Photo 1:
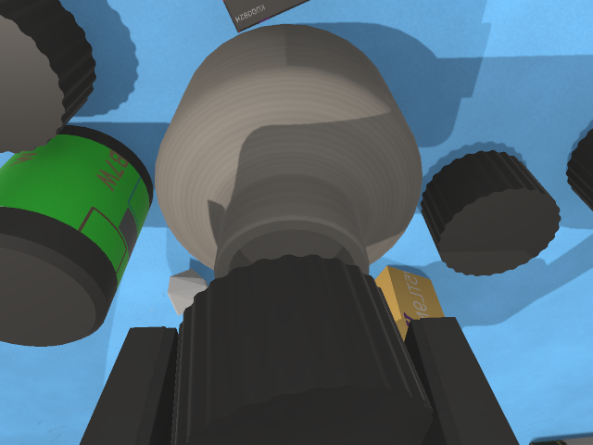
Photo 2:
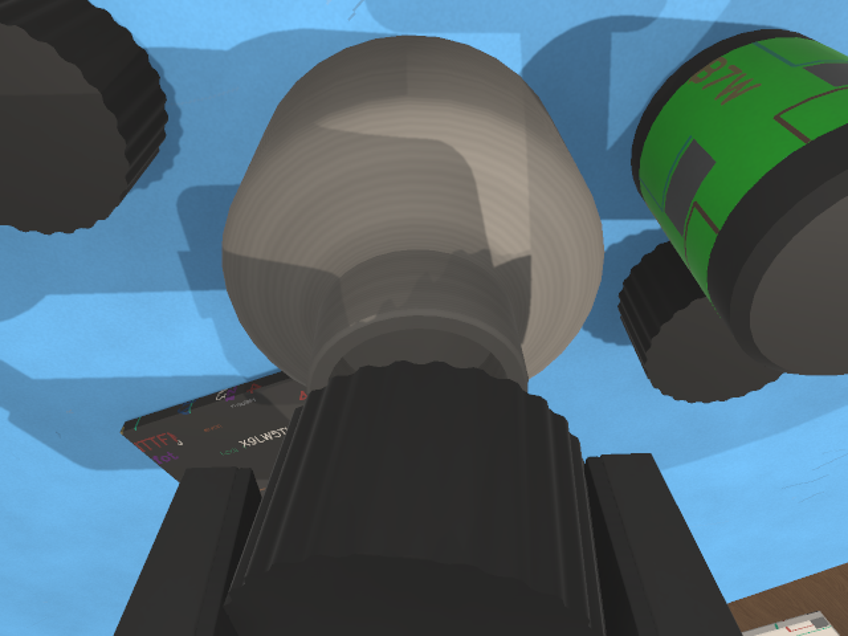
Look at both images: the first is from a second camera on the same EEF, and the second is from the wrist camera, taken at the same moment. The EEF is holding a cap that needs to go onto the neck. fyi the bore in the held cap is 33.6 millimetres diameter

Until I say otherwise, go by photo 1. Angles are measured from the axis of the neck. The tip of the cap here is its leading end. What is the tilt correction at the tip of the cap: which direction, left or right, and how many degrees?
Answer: Right, 7.7°
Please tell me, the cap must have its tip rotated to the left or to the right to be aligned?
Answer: To the right.
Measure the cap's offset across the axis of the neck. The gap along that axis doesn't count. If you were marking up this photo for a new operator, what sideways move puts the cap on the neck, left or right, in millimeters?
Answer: Right, 1.5 mm
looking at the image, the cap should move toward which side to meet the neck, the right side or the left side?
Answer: the right side
